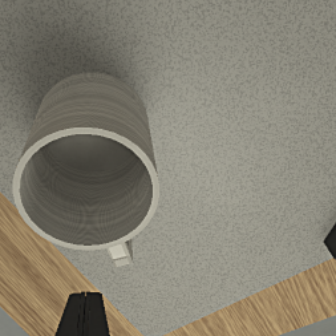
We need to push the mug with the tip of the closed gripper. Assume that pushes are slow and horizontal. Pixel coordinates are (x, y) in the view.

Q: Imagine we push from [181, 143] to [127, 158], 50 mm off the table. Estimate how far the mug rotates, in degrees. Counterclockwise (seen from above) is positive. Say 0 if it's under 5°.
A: 0
